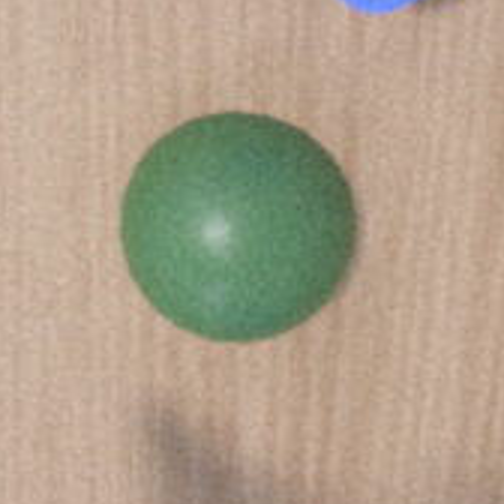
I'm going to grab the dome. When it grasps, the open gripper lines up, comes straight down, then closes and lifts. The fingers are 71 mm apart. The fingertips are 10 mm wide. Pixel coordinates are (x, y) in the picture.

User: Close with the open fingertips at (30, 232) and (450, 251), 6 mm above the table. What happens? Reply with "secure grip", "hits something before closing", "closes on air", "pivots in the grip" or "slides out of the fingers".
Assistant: secure grip
